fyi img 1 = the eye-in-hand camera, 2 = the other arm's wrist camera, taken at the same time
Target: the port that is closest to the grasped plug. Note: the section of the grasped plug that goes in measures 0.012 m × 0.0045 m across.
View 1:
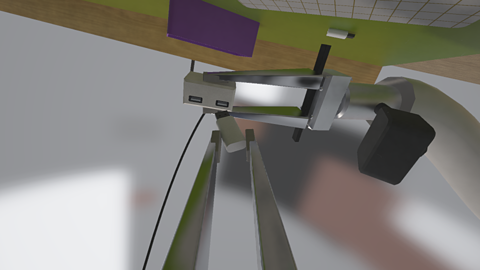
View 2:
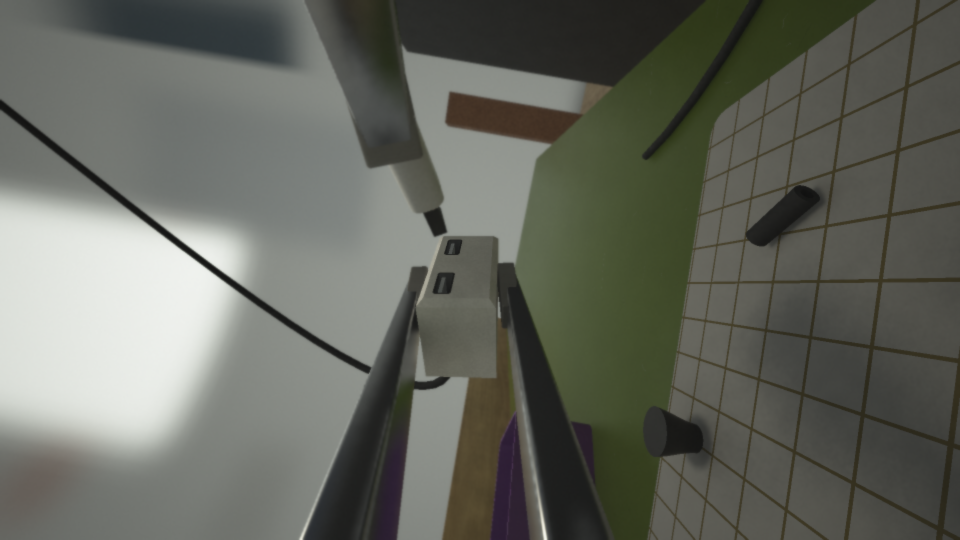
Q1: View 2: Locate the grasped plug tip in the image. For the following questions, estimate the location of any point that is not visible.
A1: (437, 223)
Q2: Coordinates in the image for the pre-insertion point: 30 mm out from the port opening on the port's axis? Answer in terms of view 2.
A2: (436, 201)
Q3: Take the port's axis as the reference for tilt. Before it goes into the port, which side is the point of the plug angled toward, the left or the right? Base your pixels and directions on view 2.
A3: It's angled toward the right.
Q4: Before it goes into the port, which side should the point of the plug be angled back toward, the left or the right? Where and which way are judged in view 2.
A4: It should be angled back toward the left.
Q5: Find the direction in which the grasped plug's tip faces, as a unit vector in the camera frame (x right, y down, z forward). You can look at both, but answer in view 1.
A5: [-0.35, -0.67, 0.65]
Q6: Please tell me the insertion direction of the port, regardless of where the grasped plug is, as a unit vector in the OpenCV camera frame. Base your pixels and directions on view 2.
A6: [0.03, 0.86, 0.52]
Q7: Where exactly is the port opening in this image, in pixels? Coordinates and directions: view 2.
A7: (444, 282)
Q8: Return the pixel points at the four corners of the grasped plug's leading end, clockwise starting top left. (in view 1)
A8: (214, 112), (227, 109), (227, 113), (215, 116)
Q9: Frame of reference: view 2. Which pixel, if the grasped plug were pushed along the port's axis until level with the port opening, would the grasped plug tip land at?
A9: (443, 282)
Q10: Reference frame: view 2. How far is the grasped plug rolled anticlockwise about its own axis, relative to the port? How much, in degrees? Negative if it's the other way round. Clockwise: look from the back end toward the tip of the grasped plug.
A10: +15
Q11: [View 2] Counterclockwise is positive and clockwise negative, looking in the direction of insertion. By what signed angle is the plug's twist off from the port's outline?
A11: +15°
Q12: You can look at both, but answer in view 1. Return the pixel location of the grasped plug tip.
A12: (221, 113)
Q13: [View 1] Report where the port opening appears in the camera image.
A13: (222, 103)
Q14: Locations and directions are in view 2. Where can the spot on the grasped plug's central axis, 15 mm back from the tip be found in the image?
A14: (421, 186)
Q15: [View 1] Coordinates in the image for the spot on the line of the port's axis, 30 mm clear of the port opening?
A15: (220, 116)
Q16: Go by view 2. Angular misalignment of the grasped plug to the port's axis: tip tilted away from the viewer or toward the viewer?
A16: Away
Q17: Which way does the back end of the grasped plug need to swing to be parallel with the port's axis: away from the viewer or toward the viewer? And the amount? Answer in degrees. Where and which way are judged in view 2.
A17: 19° away
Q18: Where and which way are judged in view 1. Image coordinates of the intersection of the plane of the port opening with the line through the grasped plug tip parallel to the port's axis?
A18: (222, 104)
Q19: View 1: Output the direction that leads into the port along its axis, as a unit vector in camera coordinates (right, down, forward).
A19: [-0.04, -0.52, 0.85]
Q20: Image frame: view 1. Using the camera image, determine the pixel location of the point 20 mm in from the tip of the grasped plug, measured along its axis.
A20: (227, 127)
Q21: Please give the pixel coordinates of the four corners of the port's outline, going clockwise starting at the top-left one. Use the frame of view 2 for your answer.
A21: (439, 273), (453, 273), (448, 293), (433, 292)
